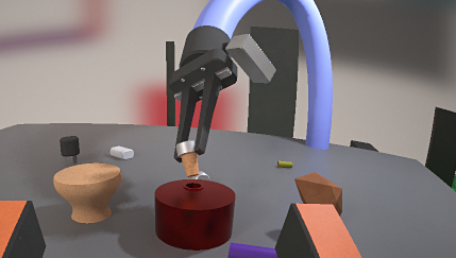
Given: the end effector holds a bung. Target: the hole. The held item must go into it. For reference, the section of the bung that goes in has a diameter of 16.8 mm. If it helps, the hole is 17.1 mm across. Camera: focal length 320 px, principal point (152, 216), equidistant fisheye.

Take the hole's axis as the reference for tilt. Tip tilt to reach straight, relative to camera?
27° away from the camera.

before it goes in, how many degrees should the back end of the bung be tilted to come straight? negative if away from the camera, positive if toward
+27°

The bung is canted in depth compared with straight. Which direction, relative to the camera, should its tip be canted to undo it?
Away from the camera

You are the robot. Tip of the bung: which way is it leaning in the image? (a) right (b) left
a

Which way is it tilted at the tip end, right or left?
right

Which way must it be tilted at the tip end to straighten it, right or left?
left
